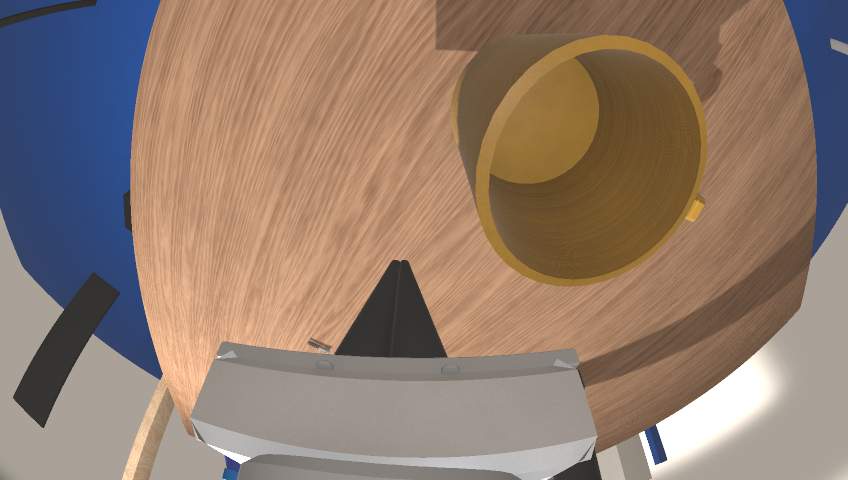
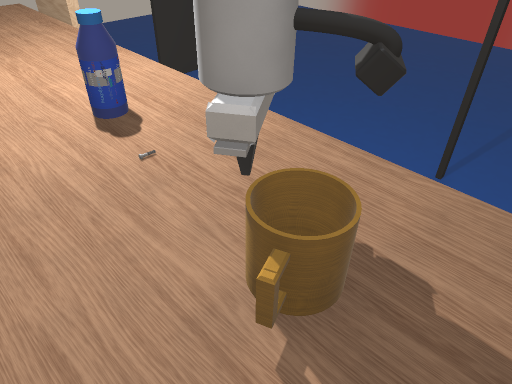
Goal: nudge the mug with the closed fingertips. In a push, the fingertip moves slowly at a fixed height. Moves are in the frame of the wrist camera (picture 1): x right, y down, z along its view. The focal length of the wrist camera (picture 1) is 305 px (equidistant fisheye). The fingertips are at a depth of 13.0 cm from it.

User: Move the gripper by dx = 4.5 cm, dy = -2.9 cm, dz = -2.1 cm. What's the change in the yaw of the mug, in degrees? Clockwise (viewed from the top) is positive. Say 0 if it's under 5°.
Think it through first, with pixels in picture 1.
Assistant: The push goes from (400, 266) to (518, 193).
In picture 1, it goes mostly right.
The center of mass is at (567, 137). Projected to the push's height, it's at (586, 152).
The push's line passes through the center of mass.
Pushing right, through the center of mass, slides it with almost no turn.
Answer: 0

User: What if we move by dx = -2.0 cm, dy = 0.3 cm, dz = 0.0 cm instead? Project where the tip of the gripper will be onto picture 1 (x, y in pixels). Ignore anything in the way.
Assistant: (354, 272)

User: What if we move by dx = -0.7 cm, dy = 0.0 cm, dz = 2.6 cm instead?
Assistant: (391, 262)
